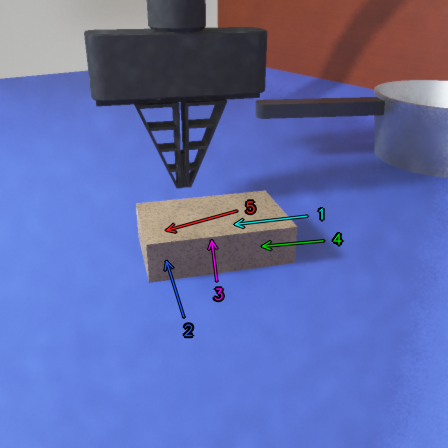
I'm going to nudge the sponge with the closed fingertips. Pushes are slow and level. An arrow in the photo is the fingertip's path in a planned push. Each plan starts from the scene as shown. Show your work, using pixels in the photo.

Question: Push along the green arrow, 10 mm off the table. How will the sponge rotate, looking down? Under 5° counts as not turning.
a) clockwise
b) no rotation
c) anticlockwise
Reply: Center of mass: (212, 232)
Path: (323, 240) to (262, 246)
Looking along the push, its line passes 20 mm left of the center of mass.
Pushing on the left turns it clockwise.
Answer: a

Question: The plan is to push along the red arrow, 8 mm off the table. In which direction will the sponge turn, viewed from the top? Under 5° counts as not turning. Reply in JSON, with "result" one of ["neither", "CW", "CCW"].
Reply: Center of mass: (212, 232)
Path: (236, 211) to (166, 230)
Looking along the push, its line passes 30 mm right of the center of mass.
Pushing on the right turns it counterclockwise.
Answer: {"result": "CCW"}

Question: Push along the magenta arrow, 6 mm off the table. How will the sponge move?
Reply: Center of mass: (212, 232)
Path: (216, 281) to (211, 241)
Looking along the push, its line passes 1 mm left of the center of mass.
That leaves almost no lever to turn it.
Answer: It slides along with almost no turn.
